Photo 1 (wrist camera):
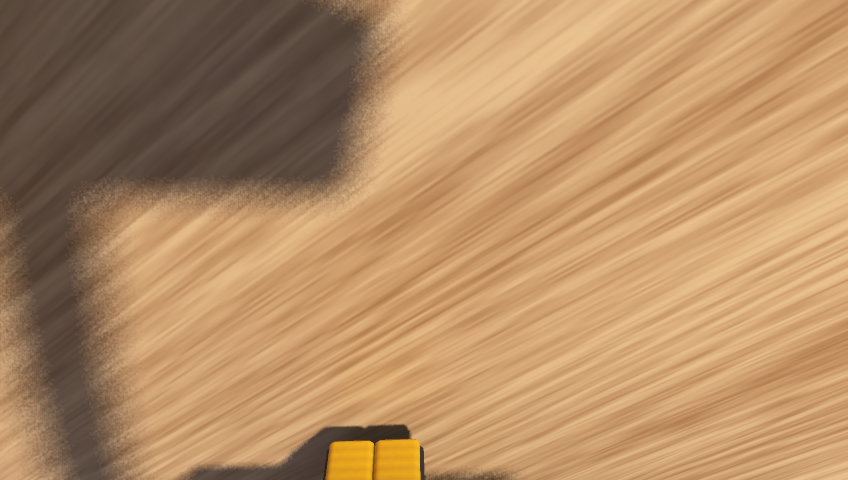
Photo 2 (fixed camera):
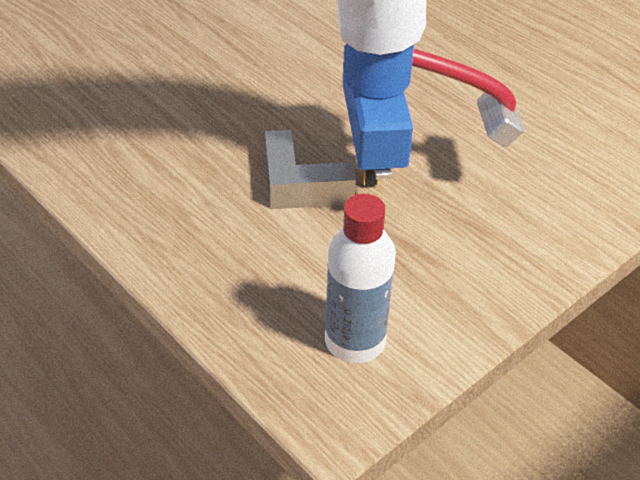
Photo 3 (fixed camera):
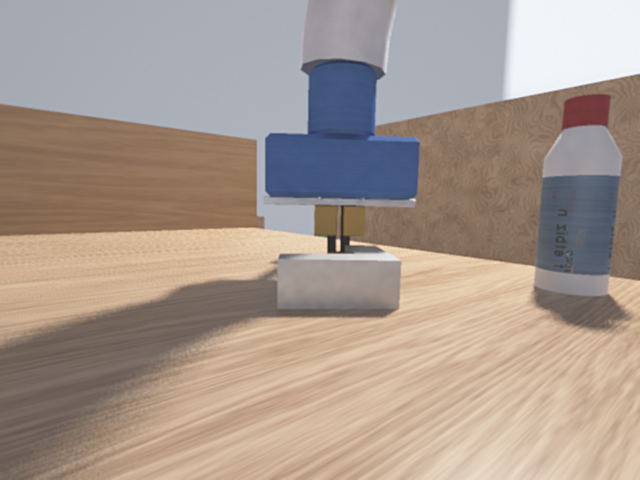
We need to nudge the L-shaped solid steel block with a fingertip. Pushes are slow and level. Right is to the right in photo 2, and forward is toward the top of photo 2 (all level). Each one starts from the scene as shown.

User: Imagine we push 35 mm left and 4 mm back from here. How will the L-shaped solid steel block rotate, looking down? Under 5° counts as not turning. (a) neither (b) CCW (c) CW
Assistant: a

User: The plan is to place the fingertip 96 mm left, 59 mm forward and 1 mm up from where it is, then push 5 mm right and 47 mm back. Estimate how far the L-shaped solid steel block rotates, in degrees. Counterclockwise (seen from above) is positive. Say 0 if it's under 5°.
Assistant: 16

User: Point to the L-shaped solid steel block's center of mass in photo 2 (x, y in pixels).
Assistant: (299, 175)

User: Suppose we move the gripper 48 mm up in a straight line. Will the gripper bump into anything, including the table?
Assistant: No.

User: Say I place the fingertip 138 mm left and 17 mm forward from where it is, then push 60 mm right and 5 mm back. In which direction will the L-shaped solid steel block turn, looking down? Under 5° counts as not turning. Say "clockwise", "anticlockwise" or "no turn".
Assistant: clockwise

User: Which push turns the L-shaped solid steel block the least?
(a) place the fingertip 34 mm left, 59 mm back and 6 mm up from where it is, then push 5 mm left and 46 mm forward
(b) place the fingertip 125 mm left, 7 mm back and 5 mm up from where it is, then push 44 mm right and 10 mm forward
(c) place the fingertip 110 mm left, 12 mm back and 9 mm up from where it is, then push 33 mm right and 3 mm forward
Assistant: (c)

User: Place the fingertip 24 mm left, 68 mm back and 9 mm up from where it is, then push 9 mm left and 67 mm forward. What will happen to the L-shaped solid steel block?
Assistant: It slides, and turns counterclockwise by about 35° (seen from above).

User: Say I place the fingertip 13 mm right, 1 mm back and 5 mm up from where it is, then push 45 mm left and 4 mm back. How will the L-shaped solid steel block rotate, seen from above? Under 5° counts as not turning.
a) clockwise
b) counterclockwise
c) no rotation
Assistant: c

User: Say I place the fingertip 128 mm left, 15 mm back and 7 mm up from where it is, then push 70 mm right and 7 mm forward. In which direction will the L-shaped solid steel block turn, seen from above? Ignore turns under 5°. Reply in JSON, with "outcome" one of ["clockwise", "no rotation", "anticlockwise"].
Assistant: {"outcome": "no rotation"}

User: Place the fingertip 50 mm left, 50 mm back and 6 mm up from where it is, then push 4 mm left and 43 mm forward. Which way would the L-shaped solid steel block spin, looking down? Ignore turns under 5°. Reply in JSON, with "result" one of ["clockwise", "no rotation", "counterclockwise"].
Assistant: {"result": "counterclockwise"}

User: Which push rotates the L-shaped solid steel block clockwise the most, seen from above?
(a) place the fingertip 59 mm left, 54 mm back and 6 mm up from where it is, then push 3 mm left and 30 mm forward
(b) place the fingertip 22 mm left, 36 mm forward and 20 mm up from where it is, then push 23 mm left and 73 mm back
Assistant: (b)
